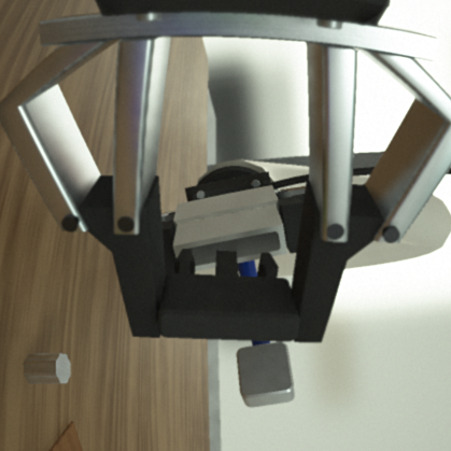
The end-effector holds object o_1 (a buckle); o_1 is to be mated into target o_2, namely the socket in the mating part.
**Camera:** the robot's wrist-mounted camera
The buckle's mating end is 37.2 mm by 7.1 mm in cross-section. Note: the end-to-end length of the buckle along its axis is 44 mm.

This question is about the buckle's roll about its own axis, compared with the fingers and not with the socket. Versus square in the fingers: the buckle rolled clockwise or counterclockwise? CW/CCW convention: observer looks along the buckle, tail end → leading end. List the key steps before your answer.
Across its leading end, its midline runs from (181, 256) to (269, 260)
Square in the fingers, that would run from (181, 258) to (270, 259)
So it's rolled about 2° clockwise
Answer: Clockwise
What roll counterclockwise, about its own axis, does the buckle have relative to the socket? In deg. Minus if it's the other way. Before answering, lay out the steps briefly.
Across its leading end, its midline runs from (181, 256) to (269, 260)
Matched to the socket, that would run from (182, 267) to (269, 250)
So it's rolled about 15° clockwise
Answer: -15
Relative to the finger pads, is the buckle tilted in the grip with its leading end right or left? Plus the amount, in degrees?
Left, 3°
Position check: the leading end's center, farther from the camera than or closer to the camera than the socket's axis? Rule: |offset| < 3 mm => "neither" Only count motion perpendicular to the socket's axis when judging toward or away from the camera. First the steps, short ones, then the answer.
Leading end at (225, 258), socket at (230, 249)
Gap along the axis ≈ 4.4 mm
Pushed straight in, it lands at (225, 253)
Its miss has a component of 3.8 px farther from the camera
Scale that way ≈ 2.34 px/mm
Offset = 3.8 / 2.34 = 1.6 mm
Answer: neither
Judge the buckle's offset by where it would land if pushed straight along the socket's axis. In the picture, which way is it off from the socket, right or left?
left
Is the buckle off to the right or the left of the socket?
It's off to the left.
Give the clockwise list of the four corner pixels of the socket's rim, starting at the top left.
(179, 250), (278, 230), (281, 249), (184, 268)
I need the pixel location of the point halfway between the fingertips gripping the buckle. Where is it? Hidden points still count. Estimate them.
(227, 318)
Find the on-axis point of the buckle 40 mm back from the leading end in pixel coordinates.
(228, 319)
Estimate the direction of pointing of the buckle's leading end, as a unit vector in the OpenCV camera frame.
[-0.05, -0.51, 0.86]
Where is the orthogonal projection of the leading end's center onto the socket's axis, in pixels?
(231, 254)
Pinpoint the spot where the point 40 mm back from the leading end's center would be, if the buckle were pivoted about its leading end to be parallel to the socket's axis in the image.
(228, 319)
